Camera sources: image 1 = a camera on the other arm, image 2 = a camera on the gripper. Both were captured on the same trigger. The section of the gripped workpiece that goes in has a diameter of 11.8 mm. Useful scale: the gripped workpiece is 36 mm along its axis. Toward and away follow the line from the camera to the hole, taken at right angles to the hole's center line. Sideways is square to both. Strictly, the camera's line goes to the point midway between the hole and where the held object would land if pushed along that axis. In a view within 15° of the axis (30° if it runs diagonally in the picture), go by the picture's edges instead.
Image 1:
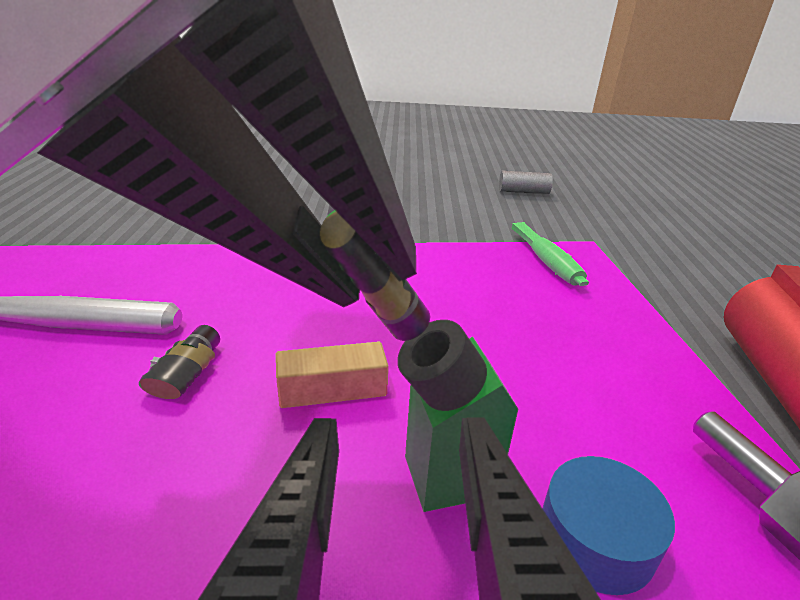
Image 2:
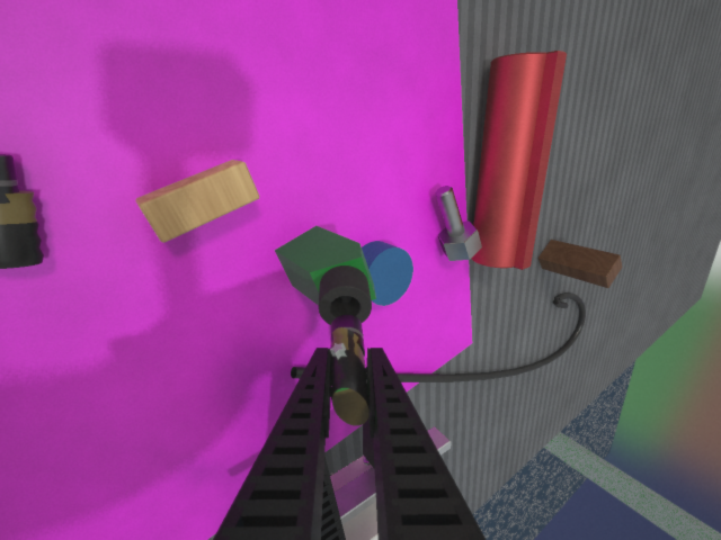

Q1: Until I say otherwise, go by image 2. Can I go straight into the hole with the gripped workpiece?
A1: Yes. It's lined up and straight, so push it straight in.
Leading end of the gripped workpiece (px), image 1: (411, 324)
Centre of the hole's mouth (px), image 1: (429, 348)
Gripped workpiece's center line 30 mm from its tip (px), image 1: (352, 245)
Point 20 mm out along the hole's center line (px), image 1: (394, 302)
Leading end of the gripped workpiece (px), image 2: (346, 326)
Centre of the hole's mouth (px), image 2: (345, 308)
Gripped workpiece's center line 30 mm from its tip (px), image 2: (349, 390)
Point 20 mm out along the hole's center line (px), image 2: (347, 343)
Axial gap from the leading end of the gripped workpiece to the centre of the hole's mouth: 10.7 mm
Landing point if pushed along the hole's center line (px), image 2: (345, 308)
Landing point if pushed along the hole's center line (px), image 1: (429, 347)
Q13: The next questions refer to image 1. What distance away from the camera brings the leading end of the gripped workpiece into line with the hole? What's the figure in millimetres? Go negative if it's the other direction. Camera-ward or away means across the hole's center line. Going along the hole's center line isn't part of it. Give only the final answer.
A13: 0.0
